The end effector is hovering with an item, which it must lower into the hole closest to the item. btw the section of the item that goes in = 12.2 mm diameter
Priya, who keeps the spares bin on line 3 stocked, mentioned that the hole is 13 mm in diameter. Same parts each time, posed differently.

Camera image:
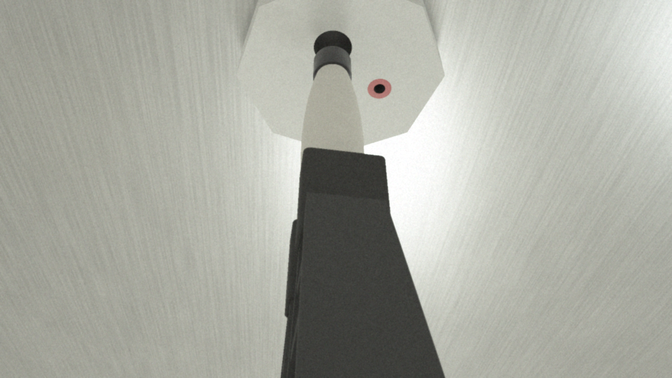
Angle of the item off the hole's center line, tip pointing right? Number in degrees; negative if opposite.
-0.3

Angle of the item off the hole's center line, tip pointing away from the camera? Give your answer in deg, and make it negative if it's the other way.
0.0

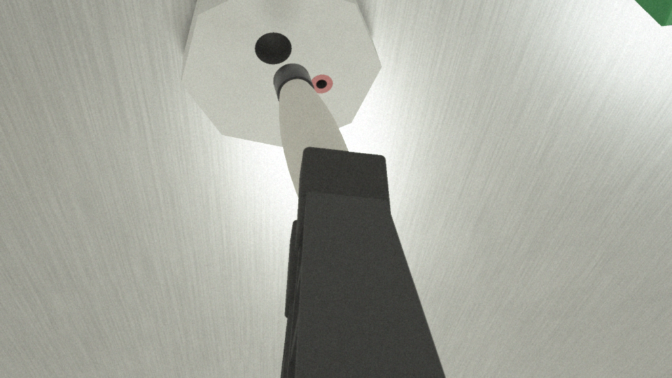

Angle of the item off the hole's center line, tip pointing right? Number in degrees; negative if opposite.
-5.1

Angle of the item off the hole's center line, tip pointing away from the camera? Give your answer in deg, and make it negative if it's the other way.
6.0

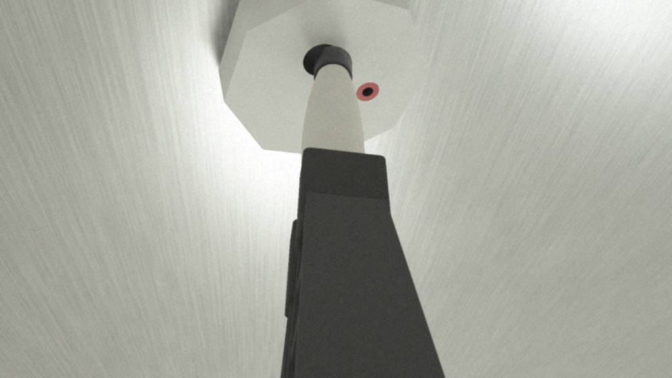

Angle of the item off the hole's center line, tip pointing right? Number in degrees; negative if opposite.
11.9

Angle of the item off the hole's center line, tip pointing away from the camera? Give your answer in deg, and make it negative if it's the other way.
8.8
